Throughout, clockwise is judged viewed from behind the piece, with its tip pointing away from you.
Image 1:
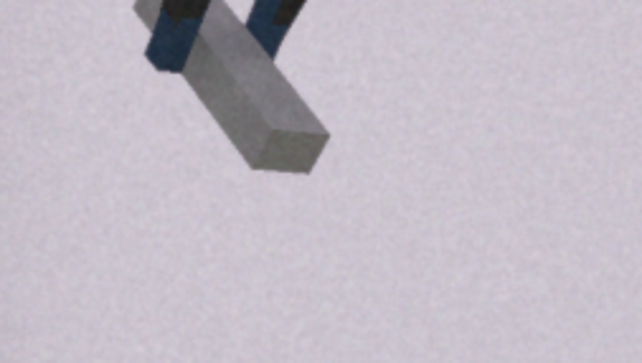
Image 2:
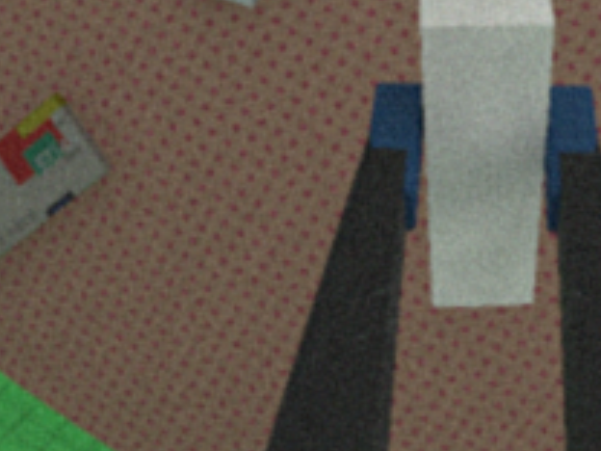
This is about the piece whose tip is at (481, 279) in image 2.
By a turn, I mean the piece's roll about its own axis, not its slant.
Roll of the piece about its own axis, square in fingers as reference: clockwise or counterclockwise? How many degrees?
4° counterclockwise

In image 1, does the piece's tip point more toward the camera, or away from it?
Toward
